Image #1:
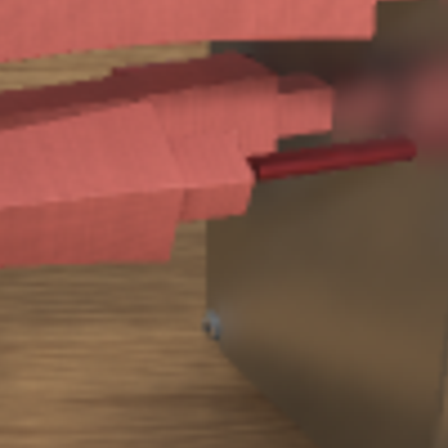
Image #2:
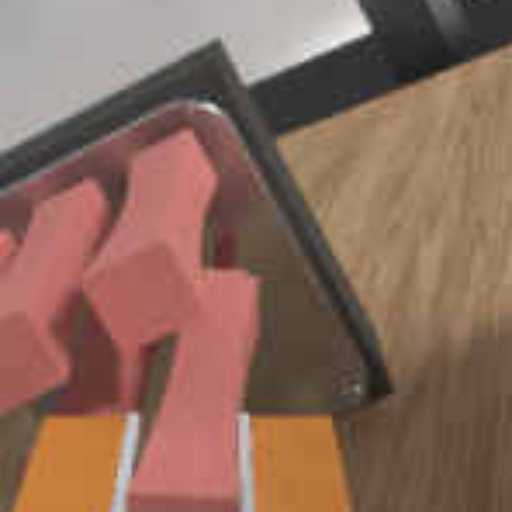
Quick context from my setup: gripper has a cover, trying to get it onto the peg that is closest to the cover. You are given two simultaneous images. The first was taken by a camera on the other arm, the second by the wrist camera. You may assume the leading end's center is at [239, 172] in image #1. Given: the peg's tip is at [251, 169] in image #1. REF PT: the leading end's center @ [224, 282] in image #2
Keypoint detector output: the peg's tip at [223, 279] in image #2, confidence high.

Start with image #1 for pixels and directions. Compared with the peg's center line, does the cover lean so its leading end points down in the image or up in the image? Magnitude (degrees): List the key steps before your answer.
Leading end at [239, 172]
30 mm back along its center line: [21, 198]
If it were straight, that would be at [24, 202]
The difference has a component of 4.2 px up in the image
At about 8.15 px/mm, that's 4.2 / 8.15 = 0.5 mm
Its back end leans asin(0.5 / 30) = 1° that way, so its leading end points down in the image
=> 1° down
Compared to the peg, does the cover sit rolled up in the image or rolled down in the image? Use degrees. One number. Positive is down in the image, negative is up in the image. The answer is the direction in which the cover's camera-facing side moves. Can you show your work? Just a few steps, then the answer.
Across its leading end, its midline runs from [228, 147] to [250, 197]
Matched to the peg, that would run from [226, 161] to [252, 182]
So it's rolled about 28° down in the image
=> 28
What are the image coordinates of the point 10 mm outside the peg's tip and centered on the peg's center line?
[183, 178]
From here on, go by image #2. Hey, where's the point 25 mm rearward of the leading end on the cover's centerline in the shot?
[215, 338]
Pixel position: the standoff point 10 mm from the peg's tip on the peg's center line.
[222, 298]
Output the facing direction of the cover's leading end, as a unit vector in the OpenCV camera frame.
[0.07, -0.32, 0.95]
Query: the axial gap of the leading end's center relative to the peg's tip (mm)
1.9
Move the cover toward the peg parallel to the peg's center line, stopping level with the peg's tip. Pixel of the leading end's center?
[224, 279]
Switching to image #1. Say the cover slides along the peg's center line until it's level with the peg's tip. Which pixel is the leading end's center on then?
[252, 170]
